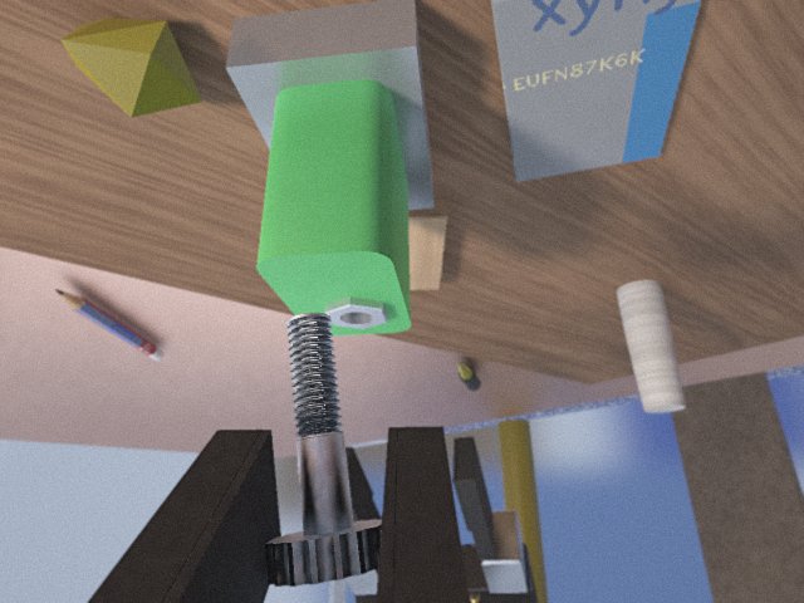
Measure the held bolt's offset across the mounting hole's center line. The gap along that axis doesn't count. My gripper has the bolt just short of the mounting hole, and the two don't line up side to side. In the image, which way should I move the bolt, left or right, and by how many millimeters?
Right, 10 mm

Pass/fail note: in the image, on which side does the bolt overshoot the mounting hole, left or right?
Left

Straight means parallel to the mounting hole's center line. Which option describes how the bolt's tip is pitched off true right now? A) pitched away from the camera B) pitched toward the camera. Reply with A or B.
B

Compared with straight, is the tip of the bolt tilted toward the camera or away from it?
The tip is tilted 4° toward the camera.

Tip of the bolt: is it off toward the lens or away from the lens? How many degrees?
Toward the lens, 4°

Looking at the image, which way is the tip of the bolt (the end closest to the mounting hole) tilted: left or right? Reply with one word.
left

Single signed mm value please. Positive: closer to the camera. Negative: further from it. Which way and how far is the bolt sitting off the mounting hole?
36

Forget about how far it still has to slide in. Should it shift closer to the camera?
No

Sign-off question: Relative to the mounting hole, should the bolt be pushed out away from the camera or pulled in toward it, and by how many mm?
Out away from the camera, 36 mm
